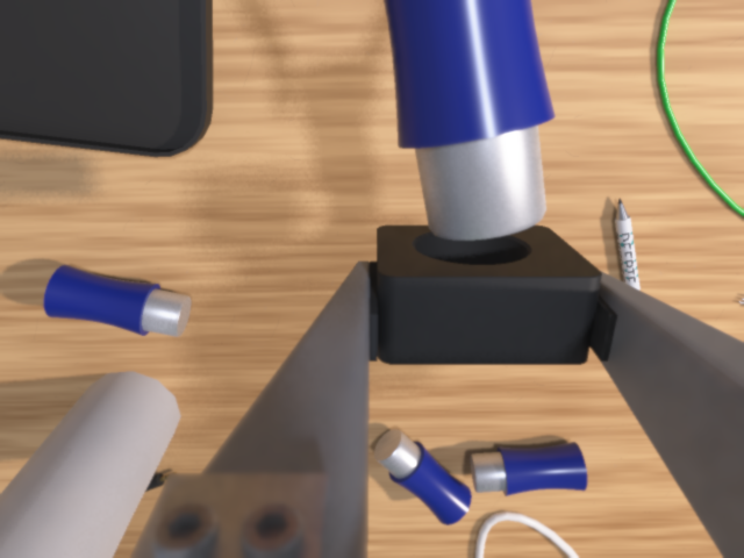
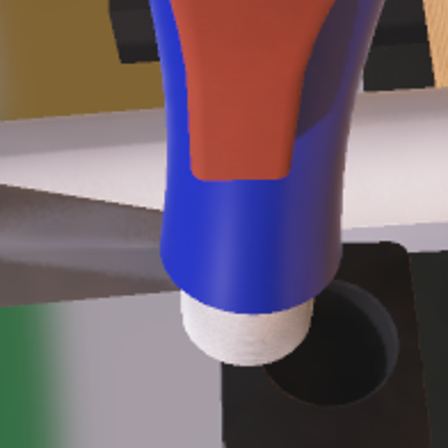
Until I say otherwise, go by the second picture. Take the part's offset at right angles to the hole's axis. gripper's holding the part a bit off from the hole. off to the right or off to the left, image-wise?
to the left
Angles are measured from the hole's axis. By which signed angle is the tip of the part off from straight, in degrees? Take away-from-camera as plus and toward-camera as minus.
-11.8°
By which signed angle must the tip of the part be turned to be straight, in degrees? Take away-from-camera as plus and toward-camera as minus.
+11.8°
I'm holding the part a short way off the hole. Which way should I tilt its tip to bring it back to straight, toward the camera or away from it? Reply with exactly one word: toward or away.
away
